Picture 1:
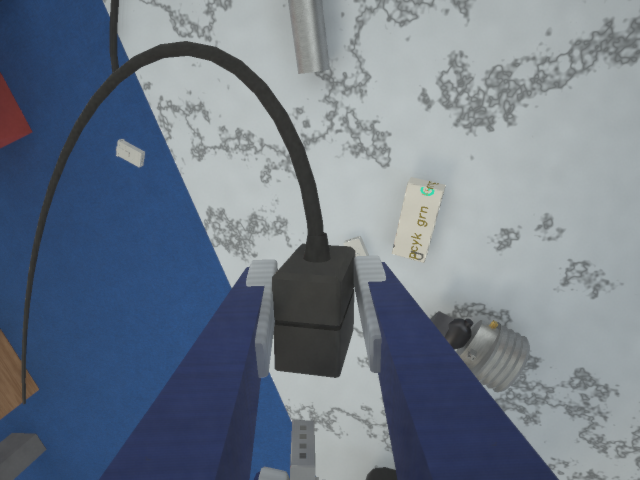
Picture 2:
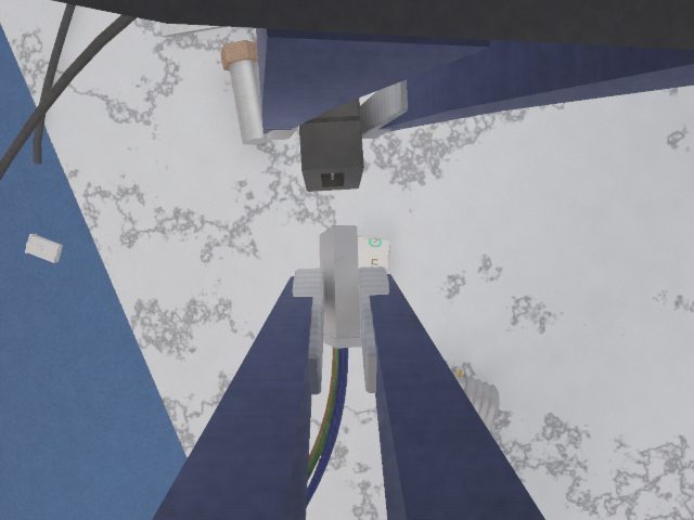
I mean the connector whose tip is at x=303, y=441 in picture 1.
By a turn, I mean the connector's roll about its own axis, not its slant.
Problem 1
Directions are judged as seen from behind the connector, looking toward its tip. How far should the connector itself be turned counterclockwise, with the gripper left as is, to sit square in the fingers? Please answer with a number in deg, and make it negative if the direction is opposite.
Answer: +14.8

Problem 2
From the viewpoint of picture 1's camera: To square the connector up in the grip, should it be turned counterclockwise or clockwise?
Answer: Clockwise

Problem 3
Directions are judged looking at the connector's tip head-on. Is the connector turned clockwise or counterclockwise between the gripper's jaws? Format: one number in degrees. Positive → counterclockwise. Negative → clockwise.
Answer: +14.8
